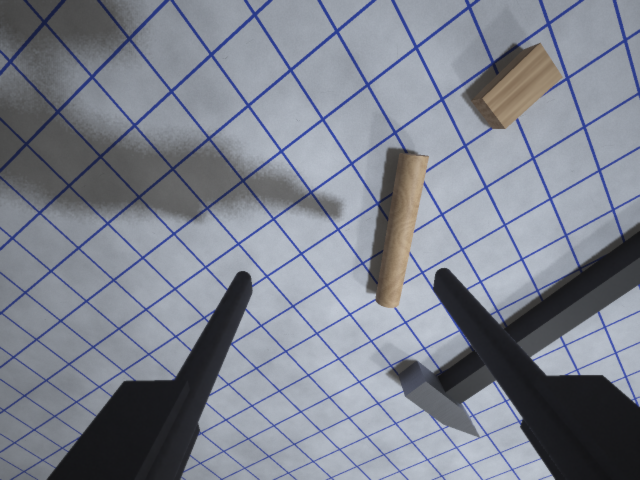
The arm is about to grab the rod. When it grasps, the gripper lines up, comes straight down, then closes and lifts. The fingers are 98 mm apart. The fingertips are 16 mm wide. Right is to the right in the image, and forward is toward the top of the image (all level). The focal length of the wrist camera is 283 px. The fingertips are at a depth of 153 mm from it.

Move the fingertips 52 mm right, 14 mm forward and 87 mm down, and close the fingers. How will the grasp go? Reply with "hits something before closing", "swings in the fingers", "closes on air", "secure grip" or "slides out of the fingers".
secure grip
